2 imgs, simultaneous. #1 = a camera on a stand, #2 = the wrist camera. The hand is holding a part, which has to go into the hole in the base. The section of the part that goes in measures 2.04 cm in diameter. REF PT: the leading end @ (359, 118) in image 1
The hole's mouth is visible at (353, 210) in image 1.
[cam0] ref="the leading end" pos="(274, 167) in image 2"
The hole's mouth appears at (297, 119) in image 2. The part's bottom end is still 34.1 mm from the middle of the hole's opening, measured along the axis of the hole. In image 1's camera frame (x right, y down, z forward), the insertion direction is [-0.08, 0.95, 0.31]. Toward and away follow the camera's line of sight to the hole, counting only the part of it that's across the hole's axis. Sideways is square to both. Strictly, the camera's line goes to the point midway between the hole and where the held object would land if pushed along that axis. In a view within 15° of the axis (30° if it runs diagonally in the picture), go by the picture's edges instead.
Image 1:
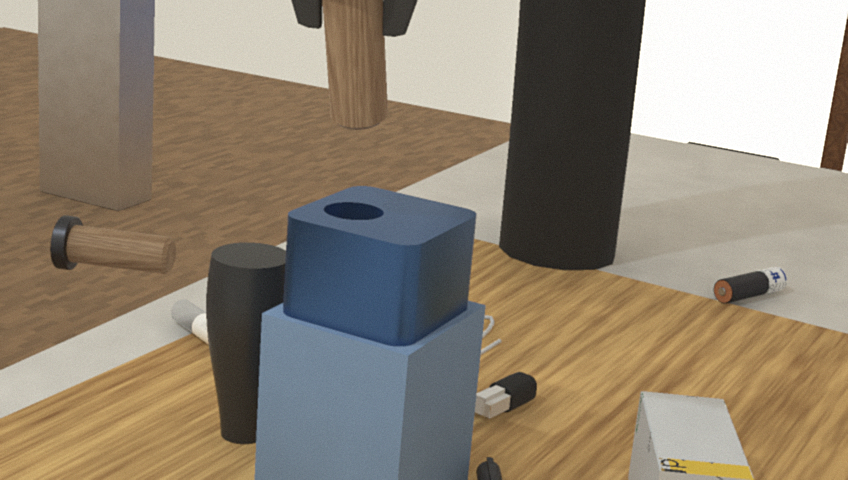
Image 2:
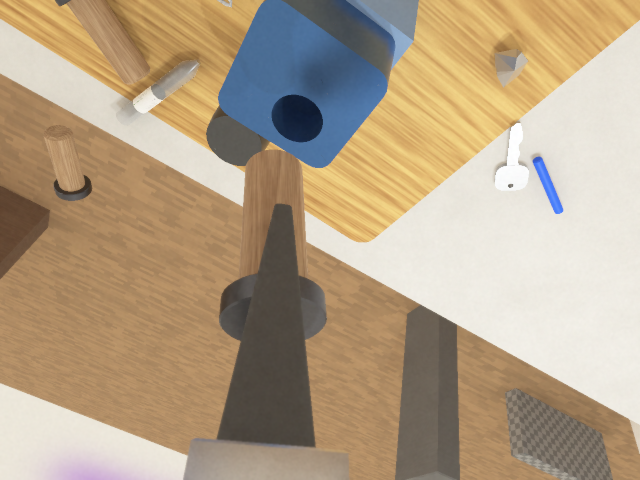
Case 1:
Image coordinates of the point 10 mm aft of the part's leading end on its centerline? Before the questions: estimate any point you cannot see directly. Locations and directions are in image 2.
(274, 187)
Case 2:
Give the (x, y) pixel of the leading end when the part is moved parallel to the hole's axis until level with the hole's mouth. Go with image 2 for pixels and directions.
(296, 119)
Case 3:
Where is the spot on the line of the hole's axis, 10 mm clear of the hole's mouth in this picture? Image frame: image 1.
(355, 184)
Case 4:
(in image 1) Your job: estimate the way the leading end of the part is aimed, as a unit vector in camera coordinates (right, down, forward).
[0.02, 0.84, 0.55]
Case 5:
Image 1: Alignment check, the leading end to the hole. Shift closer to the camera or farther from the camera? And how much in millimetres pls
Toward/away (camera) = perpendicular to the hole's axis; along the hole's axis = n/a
0 mm
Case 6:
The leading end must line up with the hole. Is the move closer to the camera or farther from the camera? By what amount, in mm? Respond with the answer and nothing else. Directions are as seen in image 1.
0 mm
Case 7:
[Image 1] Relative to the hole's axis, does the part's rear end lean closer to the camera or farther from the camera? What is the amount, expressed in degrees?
15° closer
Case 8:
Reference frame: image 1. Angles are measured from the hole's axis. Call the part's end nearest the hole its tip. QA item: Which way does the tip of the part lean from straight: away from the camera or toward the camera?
The tip leans 15° away from the camera.
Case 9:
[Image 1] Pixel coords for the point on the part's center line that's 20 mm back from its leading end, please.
(356, 67)
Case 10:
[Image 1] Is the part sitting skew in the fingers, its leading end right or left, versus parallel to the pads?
Right
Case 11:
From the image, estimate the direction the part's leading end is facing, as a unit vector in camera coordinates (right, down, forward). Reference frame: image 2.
[-0.06, -0.79, 0.61]
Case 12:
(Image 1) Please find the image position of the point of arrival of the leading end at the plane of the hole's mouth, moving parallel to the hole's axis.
(353, 210)
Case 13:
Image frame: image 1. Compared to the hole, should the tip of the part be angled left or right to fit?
Left.
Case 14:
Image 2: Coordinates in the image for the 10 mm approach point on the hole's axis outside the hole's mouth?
(291, 132)
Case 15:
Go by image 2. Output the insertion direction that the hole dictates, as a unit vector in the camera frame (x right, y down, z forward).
[0.20, -0.70, 0.69]
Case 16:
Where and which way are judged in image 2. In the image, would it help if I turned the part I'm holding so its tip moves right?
Yes
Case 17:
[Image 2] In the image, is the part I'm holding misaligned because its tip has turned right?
No
